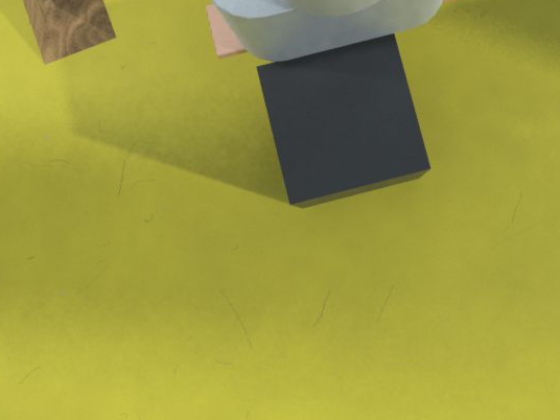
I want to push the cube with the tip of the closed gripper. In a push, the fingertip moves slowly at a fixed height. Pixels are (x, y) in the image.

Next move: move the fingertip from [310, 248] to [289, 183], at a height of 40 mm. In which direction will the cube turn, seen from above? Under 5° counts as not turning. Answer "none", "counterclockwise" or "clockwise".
clockwise
